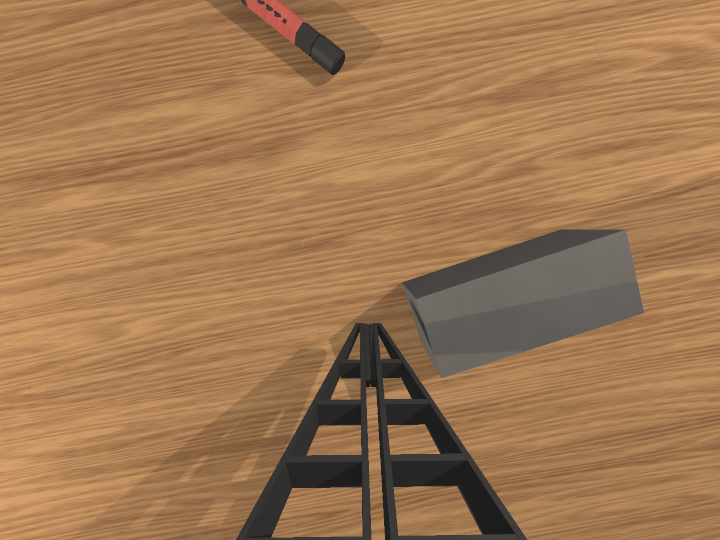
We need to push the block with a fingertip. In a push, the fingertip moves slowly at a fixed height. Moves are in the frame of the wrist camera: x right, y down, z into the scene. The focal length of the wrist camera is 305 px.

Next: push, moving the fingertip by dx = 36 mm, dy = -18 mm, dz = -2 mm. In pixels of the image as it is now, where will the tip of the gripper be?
(451, 286)

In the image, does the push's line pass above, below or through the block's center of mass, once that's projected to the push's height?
Above it

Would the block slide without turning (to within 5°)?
No.
